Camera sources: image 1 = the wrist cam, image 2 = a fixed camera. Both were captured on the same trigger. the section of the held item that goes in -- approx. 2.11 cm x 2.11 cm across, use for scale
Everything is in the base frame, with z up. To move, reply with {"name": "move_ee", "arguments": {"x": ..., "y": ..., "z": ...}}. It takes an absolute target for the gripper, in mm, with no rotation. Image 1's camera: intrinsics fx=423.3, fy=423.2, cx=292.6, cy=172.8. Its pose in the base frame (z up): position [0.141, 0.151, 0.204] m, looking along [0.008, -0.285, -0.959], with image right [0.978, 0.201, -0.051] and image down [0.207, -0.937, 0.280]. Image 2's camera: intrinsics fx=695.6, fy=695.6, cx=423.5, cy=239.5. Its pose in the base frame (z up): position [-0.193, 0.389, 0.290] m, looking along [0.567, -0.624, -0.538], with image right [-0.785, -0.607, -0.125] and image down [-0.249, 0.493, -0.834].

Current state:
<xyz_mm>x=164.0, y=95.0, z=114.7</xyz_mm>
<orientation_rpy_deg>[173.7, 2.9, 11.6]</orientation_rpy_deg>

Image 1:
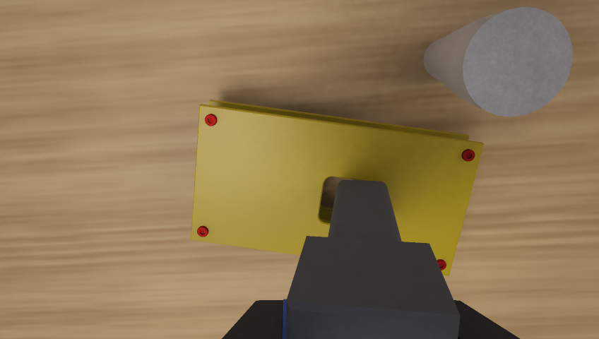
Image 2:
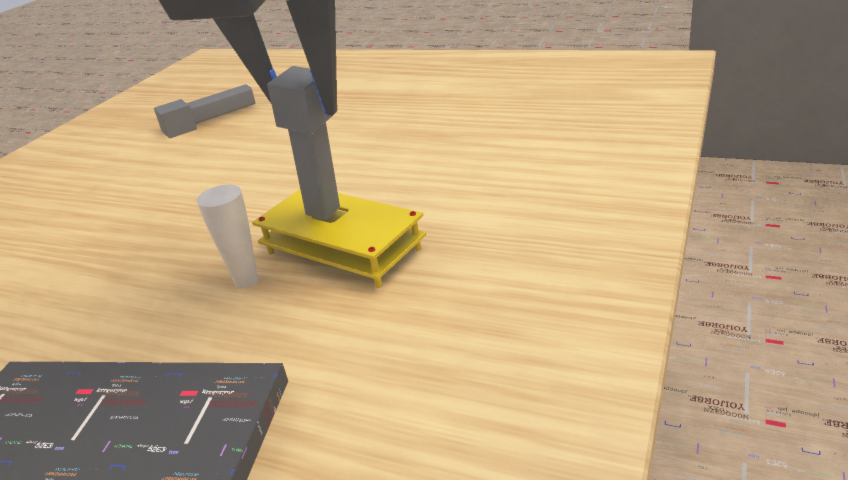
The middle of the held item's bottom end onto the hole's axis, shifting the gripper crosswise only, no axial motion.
{"name": "move_ee", "arguments": {"x": 157.9, "y": 93.4, "z": 114.7}}
